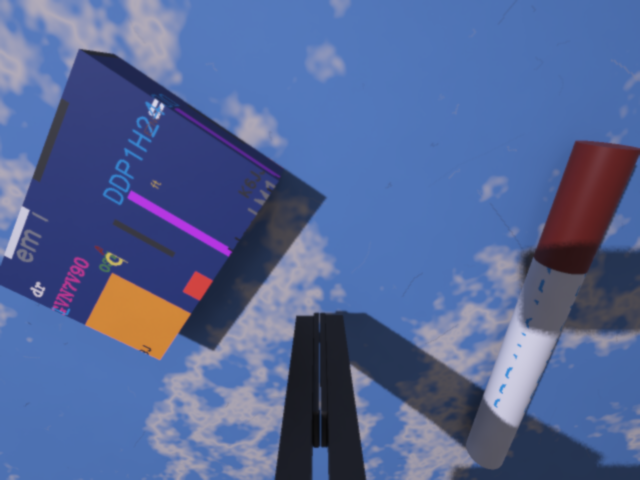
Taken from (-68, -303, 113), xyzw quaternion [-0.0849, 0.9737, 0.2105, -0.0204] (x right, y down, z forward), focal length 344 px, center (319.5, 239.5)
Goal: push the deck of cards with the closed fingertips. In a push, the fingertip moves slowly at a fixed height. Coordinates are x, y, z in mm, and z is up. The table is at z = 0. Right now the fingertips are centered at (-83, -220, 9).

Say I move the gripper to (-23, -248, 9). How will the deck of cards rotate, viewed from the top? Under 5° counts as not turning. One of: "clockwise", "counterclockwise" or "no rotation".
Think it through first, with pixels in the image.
The push goes from (319, 328) to (154, 235).
In the image, it goes mostly left.
The center of mass is at (140, 225).
The push's line passes through the center of mass.
Pushing left, through the center of mass, slides it with almost no turn.
Answer: no rotation
